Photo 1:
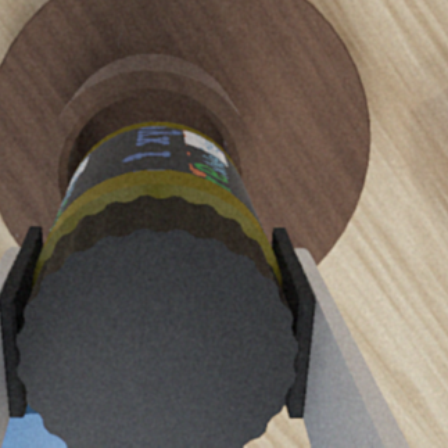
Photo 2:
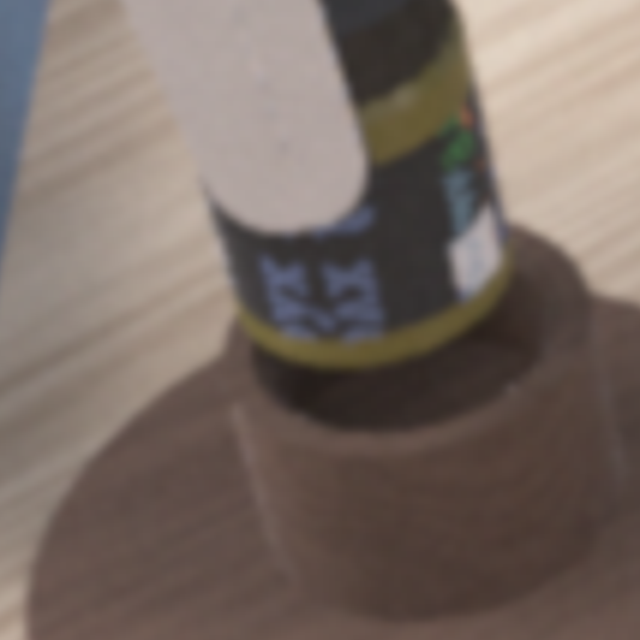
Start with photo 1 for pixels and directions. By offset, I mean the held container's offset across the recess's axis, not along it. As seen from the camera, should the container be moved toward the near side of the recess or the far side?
near
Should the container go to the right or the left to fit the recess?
It should go to the left.
